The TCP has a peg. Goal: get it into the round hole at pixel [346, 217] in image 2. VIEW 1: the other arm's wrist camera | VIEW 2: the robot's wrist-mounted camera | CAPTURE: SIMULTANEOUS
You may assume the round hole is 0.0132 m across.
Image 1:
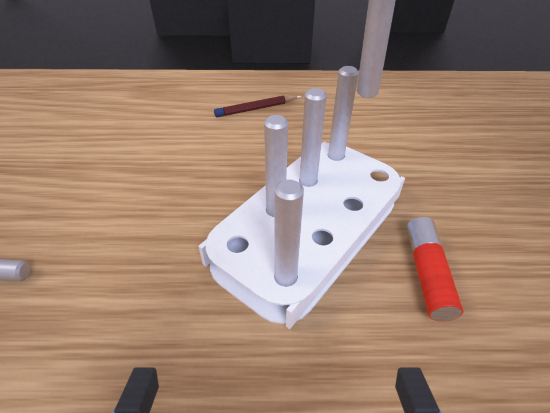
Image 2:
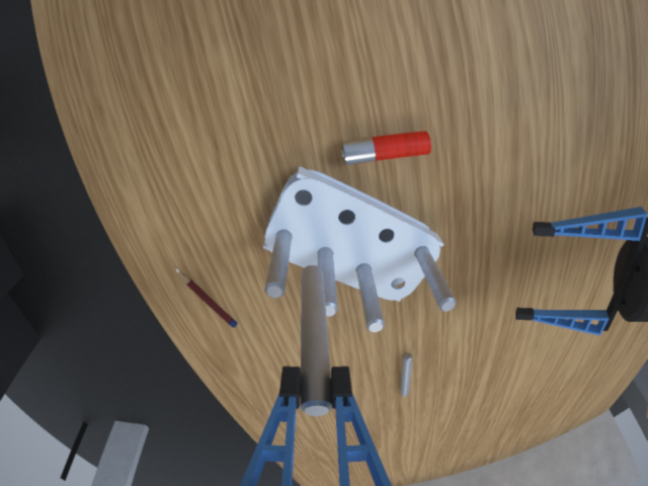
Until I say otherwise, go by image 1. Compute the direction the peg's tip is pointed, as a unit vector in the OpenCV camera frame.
[0.03, 0.68, 0.73]

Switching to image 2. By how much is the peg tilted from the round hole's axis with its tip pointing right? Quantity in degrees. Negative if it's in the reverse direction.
-1

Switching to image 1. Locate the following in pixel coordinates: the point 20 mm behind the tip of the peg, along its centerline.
x=372, y=60

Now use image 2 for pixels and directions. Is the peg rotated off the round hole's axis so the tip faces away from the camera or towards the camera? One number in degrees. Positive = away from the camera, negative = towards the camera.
-2

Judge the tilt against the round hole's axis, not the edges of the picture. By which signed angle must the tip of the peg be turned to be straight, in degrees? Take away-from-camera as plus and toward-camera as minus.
+2°

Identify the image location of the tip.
x=312, y=272

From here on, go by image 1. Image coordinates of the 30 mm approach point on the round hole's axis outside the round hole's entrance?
x=360, y=168

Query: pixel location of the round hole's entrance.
x=353, y=203

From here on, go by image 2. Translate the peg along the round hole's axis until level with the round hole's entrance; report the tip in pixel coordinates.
x=313, y=221

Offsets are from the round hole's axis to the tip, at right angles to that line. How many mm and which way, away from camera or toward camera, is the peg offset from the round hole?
1.1 mm away from the camera.

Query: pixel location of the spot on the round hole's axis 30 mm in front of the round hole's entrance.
x=350, y=237

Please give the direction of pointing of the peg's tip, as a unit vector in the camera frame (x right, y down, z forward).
[-0.03, -0.53, 0.84]

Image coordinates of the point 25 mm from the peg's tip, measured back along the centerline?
x=313, y=301

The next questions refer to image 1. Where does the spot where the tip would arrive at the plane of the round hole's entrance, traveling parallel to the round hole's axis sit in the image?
x=350, y=177

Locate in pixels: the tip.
x=367, y=93
